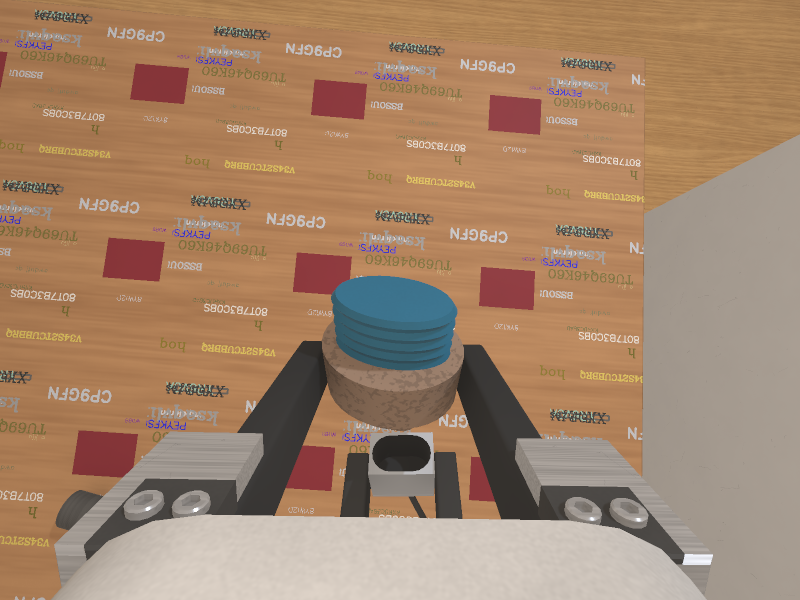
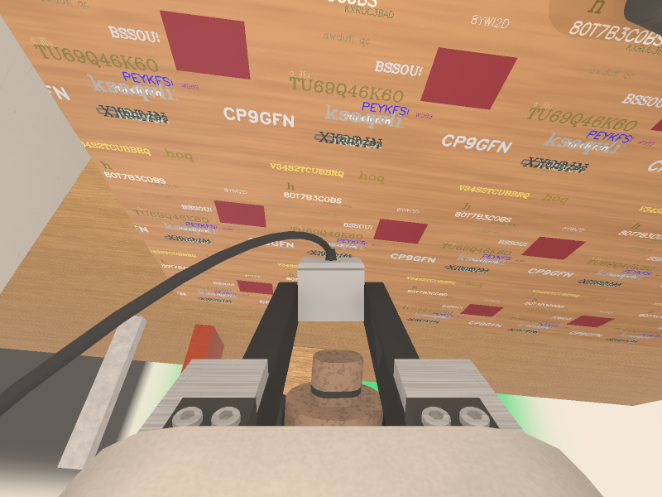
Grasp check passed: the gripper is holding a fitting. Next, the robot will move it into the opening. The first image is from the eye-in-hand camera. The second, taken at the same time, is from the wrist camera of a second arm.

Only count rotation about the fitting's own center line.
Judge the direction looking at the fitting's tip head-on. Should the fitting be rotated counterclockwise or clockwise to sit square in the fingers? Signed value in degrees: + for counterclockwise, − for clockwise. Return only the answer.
-9.9
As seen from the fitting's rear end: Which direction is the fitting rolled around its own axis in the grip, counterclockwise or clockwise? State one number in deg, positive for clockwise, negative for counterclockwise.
9.9
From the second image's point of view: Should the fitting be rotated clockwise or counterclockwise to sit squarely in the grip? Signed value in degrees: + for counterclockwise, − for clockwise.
-9.9
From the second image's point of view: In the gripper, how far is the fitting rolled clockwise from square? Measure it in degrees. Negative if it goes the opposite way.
-9.9
